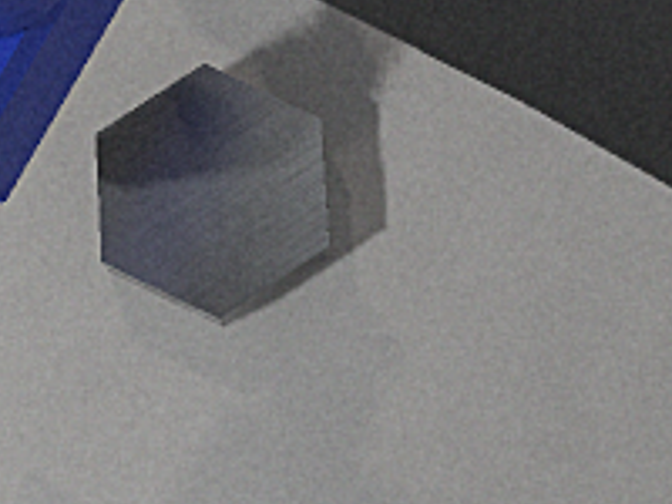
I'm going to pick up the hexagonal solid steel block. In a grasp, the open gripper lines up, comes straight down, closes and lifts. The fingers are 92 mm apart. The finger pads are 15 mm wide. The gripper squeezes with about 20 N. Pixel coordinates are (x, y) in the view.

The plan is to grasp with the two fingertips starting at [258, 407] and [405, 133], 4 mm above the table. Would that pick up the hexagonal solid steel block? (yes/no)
no
